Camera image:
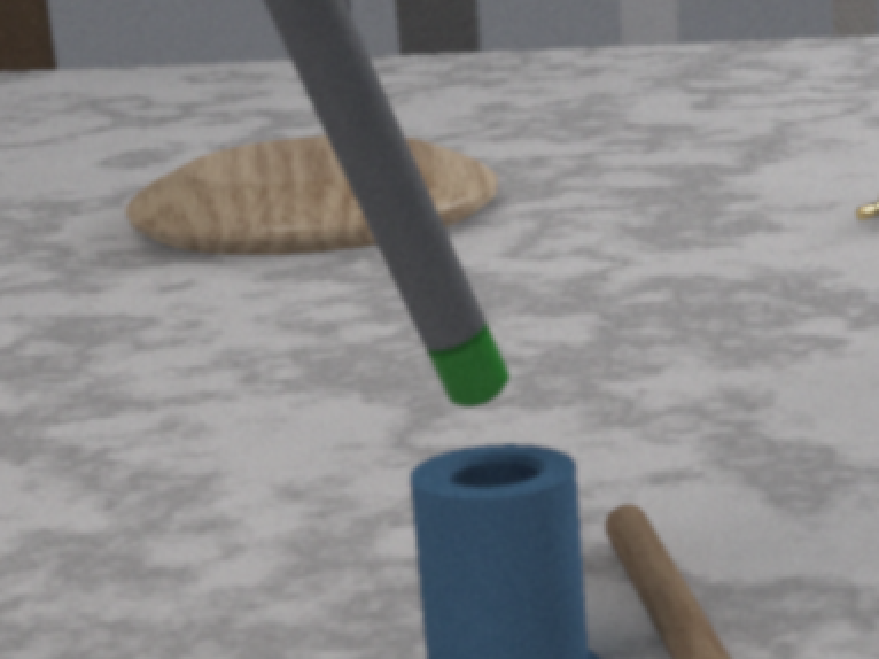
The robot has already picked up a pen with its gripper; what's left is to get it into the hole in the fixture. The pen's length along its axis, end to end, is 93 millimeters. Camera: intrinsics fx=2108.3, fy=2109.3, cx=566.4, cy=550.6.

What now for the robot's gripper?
Swing the pen's top 18° right and 10° away from the camera, pivoting on its leading end. Then guide it straight in.
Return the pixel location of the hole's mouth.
[492, 470]
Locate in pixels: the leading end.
[482, 393]
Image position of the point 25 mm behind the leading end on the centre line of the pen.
[404, 222]
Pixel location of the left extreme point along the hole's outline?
[447, 473]
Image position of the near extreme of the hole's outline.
[494, 484]
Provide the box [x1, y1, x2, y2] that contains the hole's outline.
[447, 455, 538, 485]
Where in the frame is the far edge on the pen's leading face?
[480, 382]
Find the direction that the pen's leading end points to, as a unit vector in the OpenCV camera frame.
[0.35, 0.79, 0.50]
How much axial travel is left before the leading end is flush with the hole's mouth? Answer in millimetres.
10.6 mm
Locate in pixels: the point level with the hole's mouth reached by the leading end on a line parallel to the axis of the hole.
[488, 472]
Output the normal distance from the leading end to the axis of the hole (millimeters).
1.0
